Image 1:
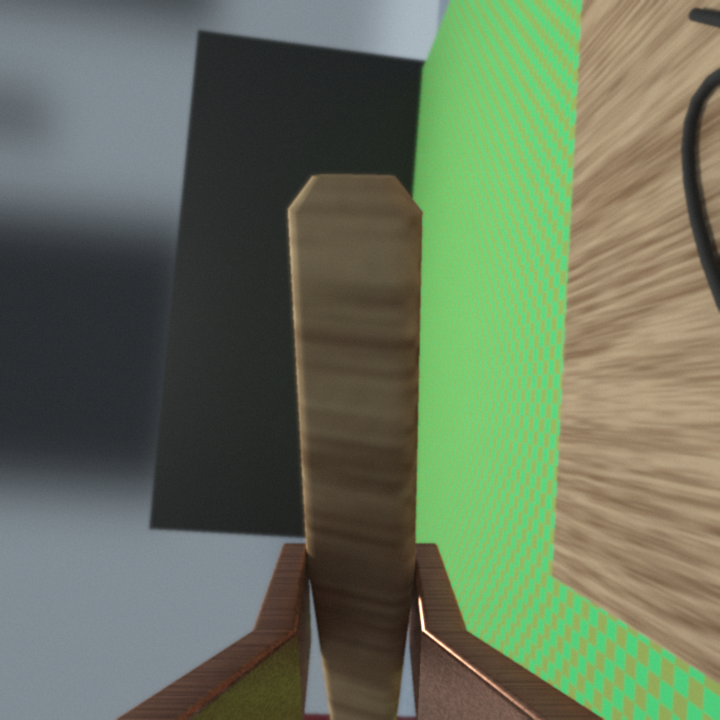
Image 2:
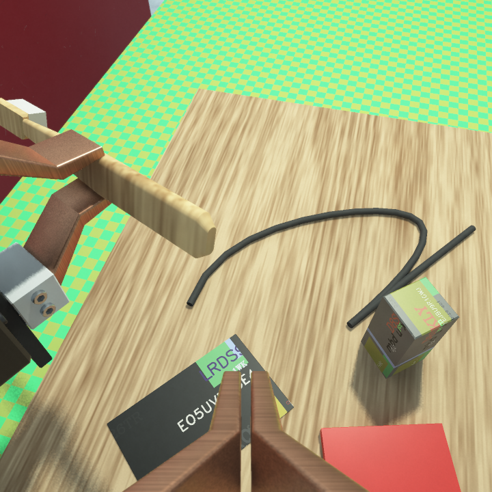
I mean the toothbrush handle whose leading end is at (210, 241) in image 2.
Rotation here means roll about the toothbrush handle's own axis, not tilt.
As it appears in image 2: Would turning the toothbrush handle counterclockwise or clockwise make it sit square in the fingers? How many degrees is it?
counterclockwise, 19°

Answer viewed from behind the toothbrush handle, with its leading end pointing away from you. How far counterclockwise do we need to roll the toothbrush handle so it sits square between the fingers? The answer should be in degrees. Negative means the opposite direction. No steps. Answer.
-19

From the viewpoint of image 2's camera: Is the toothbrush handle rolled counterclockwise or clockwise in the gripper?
clockwise
